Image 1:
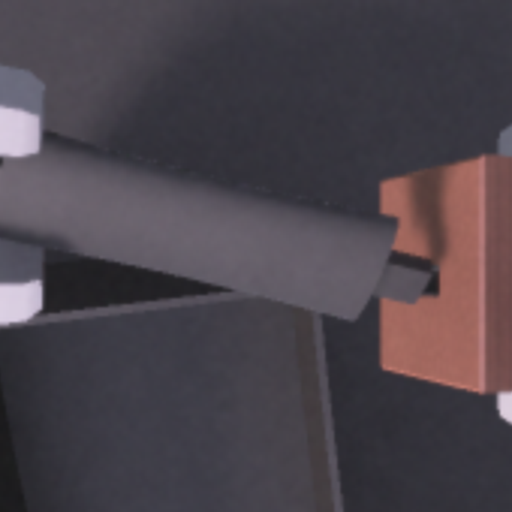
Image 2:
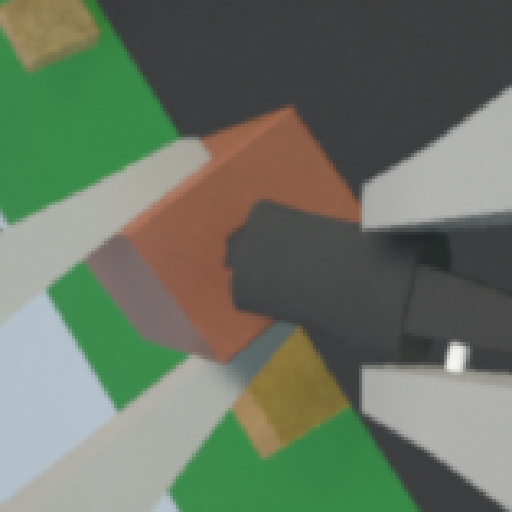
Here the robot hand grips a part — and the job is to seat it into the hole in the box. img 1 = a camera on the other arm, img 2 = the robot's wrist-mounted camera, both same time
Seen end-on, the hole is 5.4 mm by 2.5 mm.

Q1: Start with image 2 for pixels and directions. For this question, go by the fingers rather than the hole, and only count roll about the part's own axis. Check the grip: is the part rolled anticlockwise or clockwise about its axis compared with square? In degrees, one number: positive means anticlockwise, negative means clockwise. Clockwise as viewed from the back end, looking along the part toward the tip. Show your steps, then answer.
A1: Across its tip, its midline runs from (228, 268) to (237, 231)
Square in the fingers, that would run from (231, 268) to (234, 230)
So it's rolled about 10° clockwise
Answer: -10
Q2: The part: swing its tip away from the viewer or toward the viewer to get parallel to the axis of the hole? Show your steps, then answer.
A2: Tip at (233, 249)
50 mm back along its center line: (495, 320)
If it were straight, that would be at (401, 245)
The difference has a component of 98.3 px away from the viewer
At about 10.32 px/mm, that's 98.3 / 10.32 = 9.5 mm
Its back end leans asin(9.5 / 50) = 11° that way, so its tip points toward the viewer
Answer: Away
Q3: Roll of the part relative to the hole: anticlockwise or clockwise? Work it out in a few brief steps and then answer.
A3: Across its tip, its midline runs from (228, 268) to (237, 231)
Matched to the hole, that would run from (218, 261) to (247, 238)
So it's rolled about 41° anticlockwise
Answer: Anticlockwise
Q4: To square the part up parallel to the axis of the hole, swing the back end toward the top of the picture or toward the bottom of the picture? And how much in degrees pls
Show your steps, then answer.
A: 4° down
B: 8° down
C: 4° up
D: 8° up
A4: Tip at (233, 249)
50 mm back along its center line: (495, 320)
If it were straight, that would be at (401, 245)
The difference has a component of 81.1 px toward the bottom of the picture
At about 11.57 px/mm, that's 81.1 / 11.57 = 7.0 mm
Its back end leans asin(7.0 / 50) = 8° that way, so its tip points toward the top of the picture
Answer: D
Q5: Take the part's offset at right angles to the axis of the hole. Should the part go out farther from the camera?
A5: Yes
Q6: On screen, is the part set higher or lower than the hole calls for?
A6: lower
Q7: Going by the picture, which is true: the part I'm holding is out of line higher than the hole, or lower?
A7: lower
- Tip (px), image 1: (423, 282)
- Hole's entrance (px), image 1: (428, 281)
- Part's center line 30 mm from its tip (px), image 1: (107, 206)
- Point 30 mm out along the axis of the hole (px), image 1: (115, 281)
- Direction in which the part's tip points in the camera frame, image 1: [0.91, 0.22, 0.36]
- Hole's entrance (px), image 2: (248, 235)
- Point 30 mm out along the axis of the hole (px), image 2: (335, 230)
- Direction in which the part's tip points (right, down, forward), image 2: [-0.56, -0.16, 0.81]
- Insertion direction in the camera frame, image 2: [-0.39, -0.03, 0.92]
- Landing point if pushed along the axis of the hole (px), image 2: (229, 249)
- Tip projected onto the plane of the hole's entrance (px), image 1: (440, 282)
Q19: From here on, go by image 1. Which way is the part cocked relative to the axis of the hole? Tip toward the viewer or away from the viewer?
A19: Toward
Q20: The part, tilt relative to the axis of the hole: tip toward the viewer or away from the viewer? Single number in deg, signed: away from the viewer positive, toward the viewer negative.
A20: -4
